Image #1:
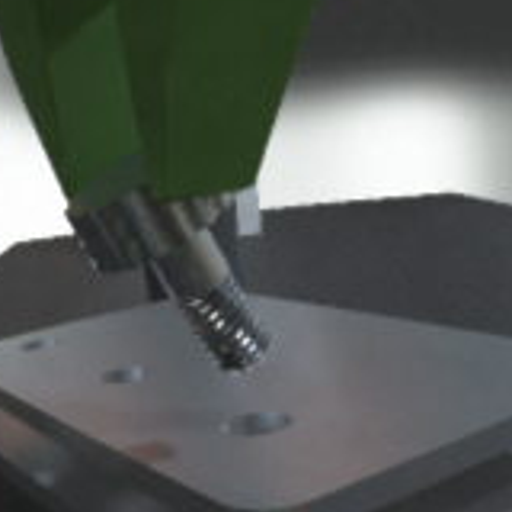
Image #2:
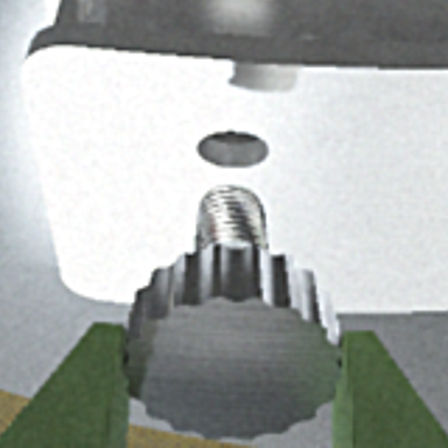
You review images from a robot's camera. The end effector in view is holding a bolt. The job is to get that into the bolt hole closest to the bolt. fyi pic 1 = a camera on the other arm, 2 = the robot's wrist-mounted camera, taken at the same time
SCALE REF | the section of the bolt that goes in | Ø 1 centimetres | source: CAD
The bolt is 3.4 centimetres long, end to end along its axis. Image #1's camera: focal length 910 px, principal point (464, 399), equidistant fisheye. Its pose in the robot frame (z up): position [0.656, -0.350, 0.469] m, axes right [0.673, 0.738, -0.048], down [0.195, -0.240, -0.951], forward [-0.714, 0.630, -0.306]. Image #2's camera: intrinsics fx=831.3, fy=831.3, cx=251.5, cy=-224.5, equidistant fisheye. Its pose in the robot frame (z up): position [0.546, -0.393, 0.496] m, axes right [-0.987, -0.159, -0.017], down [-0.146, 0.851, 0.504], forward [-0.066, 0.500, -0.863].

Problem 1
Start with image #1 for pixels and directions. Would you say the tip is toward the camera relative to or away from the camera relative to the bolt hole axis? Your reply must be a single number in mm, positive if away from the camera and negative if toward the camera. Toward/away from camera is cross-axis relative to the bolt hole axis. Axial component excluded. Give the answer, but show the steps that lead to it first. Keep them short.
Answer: Image #1: tip at (244, 356), bolt hole at (258, 423)
Image #2: tip at (230, 209), bolt hole at (232, 150)
Let g be the gap along the axis, d the offset away from image #1's camera, and s the offset to the right in image #1
s ≈ -0.8 mm
In image #1 it looks 10.5 mm out along the axis: 0.95 g + 0.31 d = 10.5
In image #2 it looks 0.0 mm across the axis (right is positive): 0.82 d - 0.57 s = 0.0
Solving: g = 11.2 mm, d = -0.6 mm
So: -0.6
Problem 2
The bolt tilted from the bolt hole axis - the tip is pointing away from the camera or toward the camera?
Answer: away
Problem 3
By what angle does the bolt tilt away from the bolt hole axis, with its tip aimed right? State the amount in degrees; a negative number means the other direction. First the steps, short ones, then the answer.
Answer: Tip at (244, 356)
30 mm back along its center line: (148, 193)
If it were straight, that would be at (225, 161)
The difference has a component of 77.4 px left
At about 6.81 px/mm, that's 77.4 / 6.81 = 11.4 mm
Its back end leans asin(11.4 / 30) = 22° that way, so its tip points right
So: 22
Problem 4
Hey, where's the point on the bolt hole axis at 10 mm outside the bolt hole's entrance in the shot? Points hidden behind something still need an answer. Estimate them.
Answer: (250, 362)
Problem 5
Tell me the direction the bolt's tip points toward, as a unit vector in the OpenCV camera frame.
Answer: [0.35, 0.74, 0.57]
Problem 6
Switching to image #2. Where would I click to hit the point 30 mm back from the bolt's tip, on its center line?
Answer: (232, 350)
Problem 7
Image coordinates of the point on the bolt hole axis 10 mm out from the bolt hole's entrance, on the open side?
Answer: (230, 205)
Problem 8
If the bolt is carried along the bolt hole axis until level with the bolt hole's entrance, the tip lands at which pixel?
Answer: (232, 147)
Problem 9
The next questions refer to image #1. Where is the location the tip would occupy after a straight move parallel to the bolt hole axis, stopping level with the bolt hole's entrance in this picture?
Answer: (253, 425)
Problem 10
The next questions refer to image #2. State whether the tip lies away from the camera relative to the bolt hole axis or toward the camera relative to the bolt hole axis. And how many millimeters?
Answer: toward, 1.0 mm
